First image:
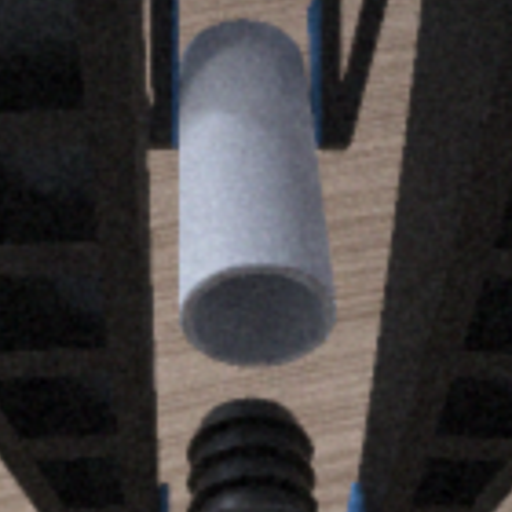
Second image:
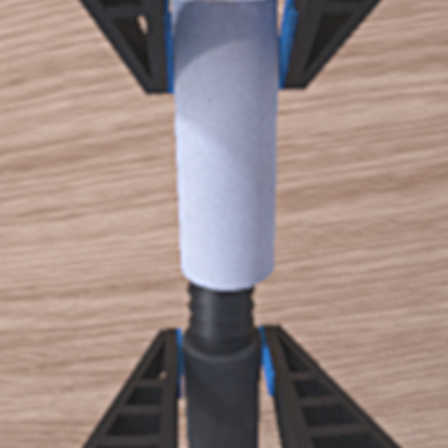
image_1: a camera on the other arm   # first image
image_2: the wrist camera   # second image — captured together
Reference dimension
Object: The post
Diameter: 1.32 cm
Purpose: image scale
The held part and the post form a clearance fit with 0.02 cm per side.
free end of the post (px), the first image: (248, 427)
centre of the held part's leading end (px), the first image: (258, 319)
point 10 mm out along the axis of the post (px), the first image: (245, 357)
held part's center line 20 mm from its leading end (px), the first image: (250, 195)
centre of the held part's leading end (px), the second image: (228, 266)
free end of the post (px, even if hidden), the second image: (220, 273)
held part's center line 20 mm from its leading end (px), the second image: (227, 158)
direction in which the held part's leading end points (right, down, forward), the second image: [0.02, 0.93, 0.37]
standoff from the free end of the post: 7 mm
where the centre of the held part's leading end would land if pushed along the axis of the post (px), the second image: (228, 299)
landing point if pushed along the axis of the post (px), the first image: (261, 370)
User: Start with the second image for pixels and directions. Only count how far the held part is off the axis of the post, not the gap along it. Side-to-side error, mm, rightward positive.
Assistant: 1 mm
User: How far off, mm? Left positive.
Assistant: -1 mm
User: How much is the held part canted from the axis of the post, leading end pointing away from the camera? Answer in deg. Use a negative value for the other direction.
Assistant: 0.0
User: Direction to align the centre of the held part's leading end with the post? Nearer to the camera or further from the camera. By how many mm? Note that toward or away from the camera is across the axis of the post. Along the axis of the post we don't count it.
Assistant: further, 9 mm
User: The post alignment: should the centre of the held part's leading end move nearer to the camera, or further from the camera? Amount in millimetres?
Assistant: further, 9 mm
